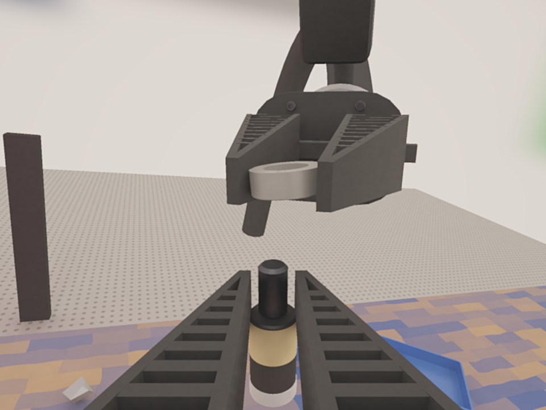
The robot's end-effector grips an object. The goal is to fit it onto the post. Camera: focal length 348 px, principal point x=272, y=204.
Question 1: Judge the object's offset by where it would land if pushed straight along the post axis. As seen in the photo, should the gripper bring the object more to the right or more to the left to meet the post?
It should bring it more to the left.
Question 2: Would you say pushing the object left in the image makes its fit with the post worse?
No
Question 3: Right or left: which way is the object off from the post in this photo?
It's off to the right.
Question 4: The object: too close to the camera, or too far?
Too far
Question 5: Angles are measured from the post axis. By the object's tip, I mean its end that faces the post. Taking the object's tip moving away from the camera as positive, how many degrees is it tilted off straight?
-2°
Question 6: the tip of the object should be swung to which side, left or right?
left
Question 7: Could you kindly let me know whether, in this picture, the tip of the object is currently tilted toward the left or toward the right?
The tip is tilted toward the right.
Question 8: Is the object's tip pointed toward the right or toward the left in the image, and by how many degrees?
Toward the right, 5°
